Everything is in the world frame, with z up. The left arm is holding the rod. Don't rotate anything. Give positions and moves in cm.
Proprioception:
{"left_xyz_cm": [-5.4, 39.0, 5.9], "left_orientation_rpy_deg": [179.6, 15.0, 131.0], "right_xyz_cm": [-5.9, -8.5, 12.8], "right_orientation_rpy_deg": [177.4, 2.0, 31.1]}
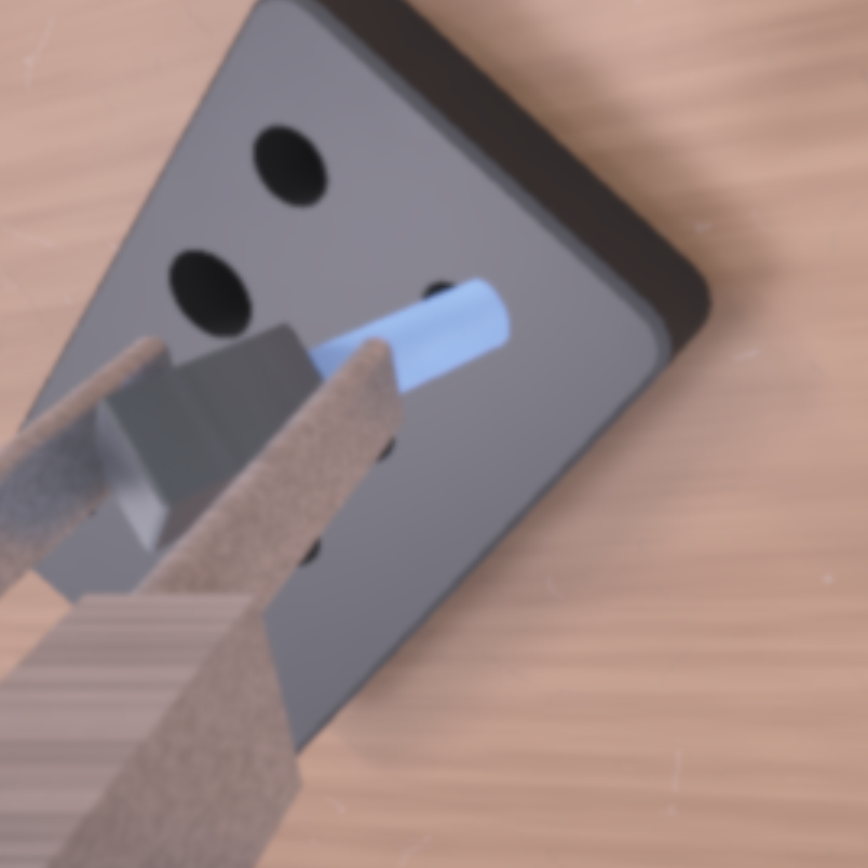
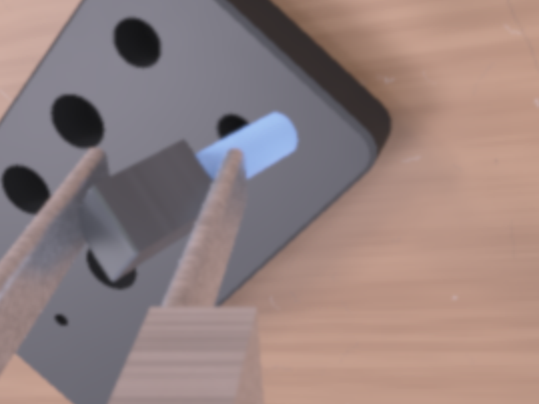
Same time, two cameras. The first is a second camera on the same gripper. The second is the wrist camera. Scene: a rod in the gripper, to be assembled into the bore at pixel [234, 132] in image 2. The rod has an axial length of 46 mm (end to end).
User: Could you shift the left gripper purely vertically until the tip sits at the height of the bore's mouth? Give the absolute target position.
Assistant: [-5.4, 39.0, 4.0]

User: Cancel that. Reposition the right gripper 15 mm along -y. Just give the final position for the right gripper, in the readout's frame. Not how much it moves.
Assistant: [-5.9, -10.0, 12.8]
